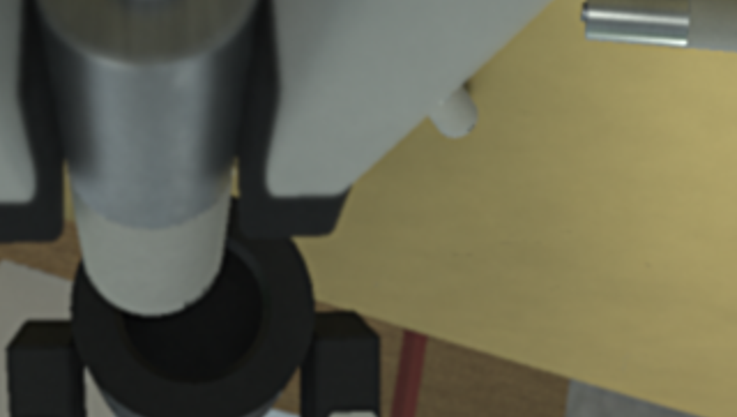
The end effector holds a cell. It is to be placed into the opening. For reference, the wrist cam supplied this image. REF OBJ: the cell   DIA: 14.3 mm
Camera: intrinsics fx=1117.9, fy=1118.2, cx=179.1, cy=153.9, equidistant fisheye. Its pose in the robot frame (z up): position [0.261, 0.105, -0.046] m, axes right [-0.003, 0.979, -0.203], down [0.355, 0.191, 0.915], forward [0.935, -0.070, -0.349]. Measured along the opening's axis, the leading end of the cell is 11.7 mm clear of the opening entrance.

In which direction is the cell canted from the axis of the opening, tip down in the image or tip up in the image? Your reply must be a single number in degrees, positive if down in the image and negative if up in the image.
5.8
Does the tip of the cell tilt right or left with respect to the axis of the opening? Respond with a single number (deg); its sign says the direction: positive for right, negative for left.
-0.9
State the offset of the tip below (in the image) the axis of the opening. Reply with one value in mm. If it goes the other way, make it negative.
-3.4
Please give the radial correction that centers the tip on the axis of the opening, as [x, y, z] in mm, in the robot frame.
[0.1, 4.9, 2.5]
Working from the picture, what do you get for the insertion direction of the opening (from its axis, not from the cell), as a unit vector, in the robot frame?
[1.00, 0.00, -0.02]
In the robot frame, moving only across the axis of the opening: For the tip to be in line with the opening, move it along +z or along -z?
+z
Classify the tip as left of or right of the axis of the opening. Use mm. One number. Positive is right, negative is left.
-4.2
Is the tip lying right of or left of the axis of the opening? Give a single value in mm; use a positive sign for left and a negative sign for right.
4.2
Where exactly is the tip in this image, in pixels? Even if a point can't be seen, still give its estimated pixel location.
x=152, y=249
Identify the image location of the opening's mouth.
x=192, y=305
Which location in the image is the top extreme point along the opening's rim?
x=192, y=236
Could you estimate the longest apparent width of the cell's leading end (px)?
138 px
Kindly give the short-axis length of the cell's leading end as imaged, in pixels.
128 px
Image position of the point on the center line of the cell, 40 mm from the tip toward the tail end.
x=148, y=49
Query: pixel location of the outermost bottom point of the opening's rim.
x=192, y=375
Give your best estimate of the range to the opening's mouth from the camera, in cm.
12.6 cm
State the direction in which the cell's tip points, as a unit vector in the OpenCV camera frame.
[-0.01, 0.43, 0.90]
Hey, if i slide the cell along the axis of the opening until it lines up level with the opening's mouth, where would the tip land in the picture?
x=154, y=275
